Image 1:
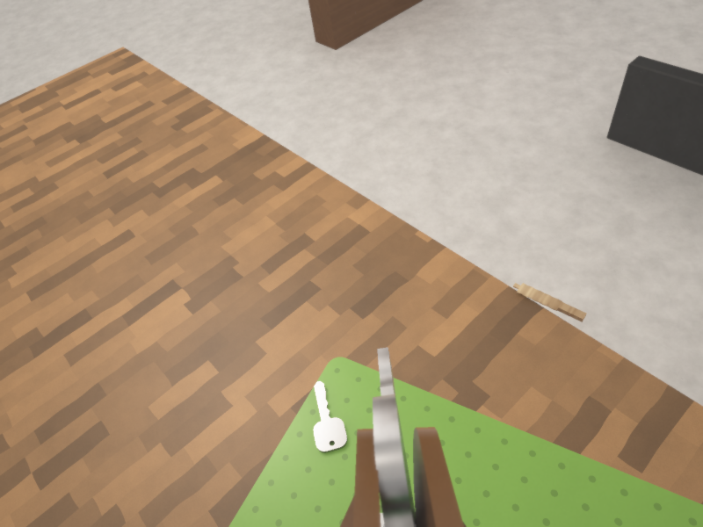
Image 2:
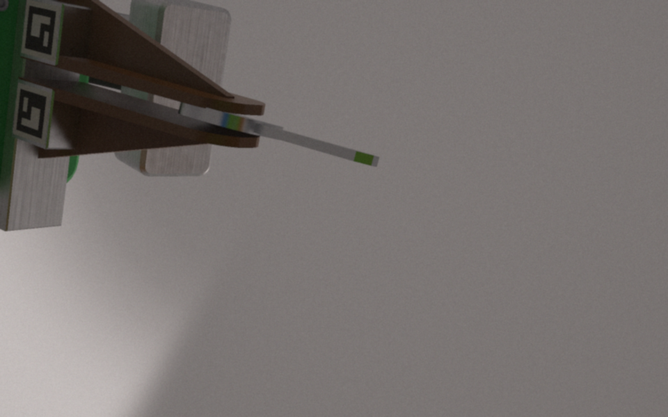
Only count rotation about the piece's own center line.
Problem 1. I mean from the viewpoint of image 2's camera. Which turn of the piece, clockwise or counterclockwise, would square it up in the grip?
counterclockwise
